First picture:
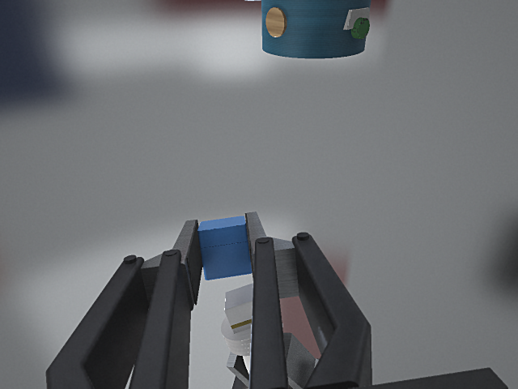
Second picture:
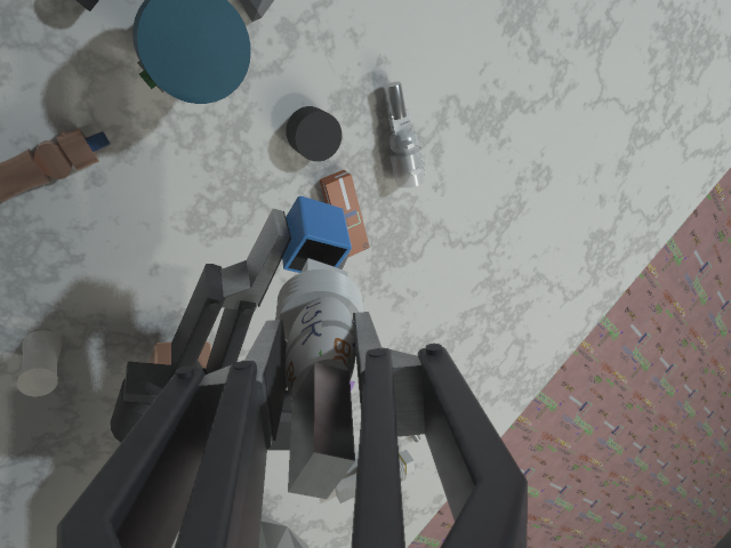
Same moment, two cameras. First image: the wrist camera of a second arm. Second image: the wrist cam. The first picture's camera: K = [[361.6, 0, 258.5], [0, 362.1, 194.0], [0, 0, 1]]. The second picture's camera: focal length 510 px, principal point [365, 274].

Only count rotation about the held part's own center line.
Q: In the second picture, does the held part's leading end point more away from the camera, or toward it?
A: away
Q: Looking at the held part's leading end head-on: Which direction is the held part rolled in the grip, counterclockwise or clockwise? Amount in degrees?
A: counterclockwise, 28°
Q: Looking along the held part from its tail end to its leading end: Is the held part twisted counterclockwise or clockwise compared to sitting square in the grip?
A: clockwise
